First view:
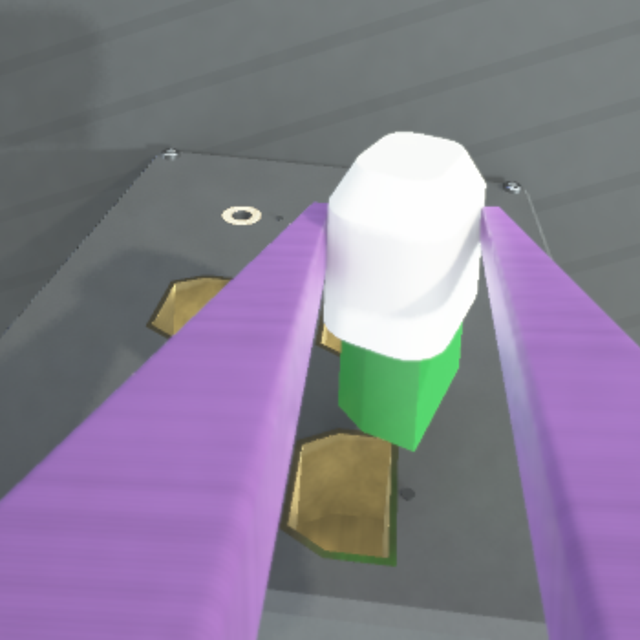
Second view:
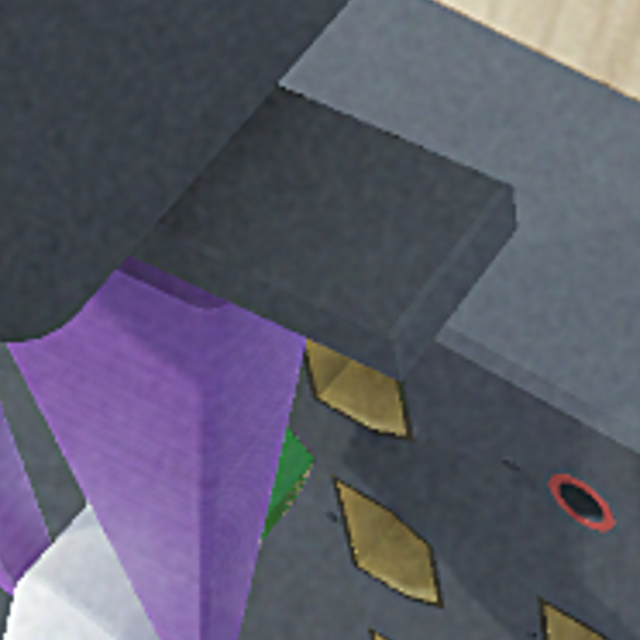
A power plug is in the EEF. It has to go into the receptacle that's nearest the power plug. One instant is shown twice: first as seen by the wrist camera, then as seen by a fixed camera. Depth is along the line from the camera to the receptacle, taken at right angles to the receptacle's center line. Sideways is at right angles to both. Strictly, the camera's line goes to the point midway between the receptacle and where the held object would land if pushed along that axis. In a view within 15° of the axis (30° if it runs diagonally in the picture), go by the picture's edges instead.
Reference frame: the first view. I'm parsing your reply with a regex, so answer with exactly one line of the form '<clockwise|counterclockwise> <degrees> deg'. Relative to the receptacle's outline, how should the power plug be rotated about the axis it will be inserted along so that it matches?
counterclockwise 22 deg
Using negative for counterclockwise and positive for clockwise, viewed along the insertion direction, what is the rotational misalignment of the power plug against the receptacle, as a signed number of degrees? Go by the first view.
+22°
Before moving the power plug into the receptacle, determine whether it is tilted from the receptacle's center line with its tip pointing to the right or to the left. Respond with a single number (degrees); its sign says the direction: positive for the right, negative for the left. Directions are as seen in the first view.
2
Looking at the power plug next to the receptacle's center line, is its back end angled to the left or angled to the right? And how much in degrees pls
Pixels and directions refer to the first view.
2 degrees left
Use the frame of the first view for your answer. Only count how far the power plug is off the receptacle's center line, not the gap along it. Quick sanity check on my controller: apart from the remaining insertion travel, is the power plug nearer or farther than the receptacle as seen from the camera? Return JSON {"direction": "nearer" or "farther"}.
{"direction": "farther"}
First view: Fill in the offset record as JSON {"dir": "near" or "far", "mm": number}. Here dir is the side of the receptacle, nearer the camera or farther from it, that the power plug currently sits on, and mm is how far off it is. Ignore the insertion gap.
{"dir": "far", "mm": 8.4}
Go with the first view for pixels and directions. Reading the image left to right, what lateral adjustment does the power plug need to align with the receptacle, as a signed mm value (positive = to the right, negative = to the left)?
-7.2 mm
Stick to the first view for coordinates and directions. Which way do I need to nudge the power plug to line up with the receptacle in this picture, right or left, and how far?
Left, 7.2 mm
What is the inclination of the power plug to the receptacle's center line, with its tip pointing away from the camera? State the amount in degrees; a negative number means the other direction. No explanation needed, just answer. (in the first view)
0
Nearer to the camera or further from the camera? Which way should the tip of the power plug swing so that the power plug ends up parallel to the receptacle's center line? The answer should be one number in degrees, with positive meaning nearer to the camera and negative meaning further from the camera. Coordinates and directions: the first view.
0
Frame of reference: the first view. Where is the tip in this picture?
(397, 392)
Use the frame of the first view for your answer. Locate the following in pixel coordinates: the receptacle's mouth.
(342, 487)
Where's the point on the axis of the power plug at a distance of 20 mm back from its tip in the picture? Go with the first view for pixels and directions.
(404, 277)
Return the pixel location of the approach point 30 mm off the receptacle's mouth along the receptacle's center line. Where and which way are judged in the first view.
(357, 309)
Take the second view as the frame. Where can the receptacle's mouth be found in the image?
(352, 372)
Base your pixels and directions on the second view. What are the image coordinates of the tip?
(261, 444)
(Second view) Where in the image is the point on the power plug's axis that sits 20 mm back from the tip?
(159, 562)
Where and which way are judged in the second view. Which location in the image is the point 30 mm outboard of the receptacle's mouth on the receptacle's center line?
(193, 548)
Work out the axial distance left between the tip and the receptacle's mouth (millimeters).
10.7
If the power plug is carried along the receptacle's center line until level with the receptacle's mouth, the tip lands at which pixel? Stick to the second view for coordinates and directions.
(315, 385)
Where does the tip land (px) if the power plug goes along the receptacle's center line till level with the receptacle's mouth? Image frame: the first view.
(391, 450)
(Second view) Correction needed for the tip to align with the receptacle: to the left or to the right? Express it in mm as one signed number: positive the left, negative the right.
-2.3
